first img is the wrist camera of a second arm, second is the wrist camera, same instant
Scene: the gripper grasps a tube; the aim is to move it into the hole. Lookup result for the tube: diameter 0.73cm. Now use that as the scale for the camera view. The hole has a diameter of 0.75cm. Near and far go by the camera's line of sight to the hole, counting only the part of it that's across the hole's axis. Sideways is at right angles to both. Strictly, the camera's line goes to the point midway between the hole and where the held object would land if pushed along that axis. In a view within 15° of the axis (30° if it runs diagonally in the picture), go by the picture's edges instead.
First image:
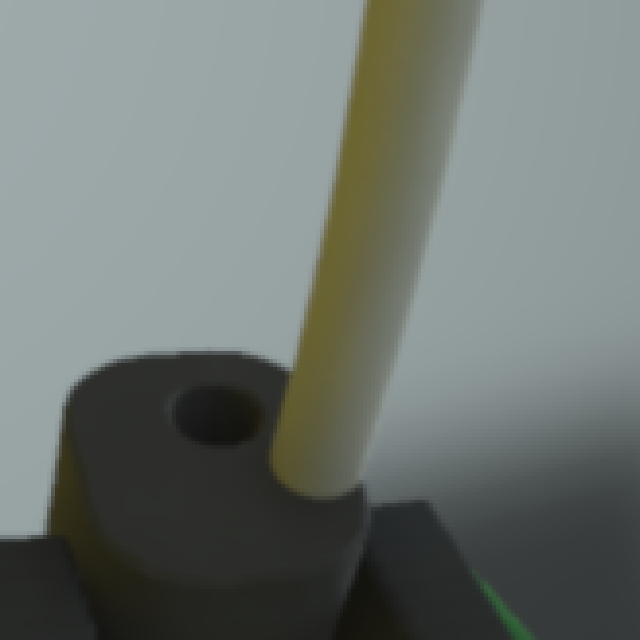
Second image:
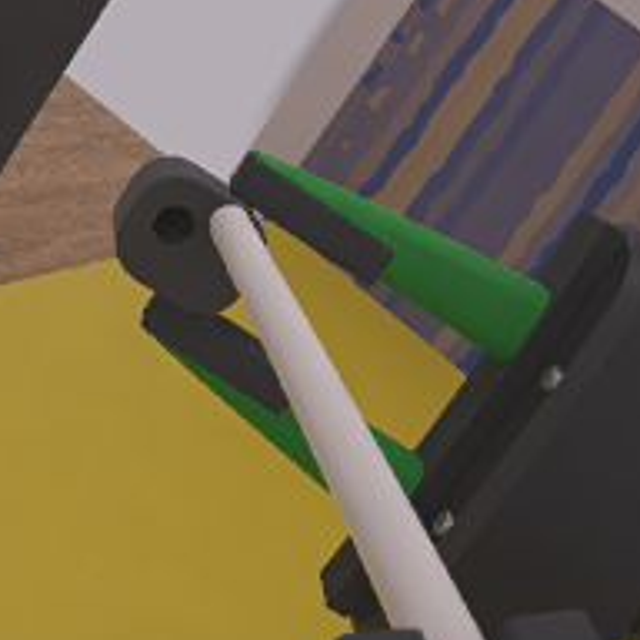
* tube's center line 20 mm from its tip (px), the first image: x=371, y=258
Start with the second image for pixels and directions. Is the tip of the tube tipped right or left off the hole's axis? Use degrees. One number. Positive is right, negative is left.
-1
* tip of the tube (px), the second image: x=229, y=224
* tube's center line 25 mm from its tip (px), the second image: x=256, y=276
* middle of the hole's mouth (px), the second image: x=174, y=226
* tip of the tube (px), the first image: x=318, y=461
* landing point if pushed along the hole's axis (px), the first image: x=314, y=473
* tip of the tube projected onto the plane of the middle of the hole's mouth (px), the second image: x=228, y=223
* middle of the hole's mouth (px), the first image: x=217, y=412
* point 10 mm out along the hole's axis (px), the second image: x=179, y=240
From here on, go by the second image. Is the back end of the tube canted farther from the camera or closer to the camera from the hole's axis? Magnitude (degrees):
6° farther
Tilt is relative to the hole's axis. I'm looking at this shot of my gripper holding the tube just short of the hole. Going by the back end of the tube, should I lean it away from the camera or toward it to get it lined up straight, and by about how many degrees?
Toward the camera, 6°
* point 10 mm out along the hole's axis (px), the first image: x=238, y=311
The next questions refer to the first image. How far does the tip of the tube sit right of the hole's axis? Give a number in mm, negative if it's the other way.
9
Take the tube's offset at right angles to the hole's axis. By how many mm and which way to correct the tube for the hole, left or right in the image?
9 mm left
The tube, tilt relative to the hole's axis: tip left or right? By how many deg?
0°
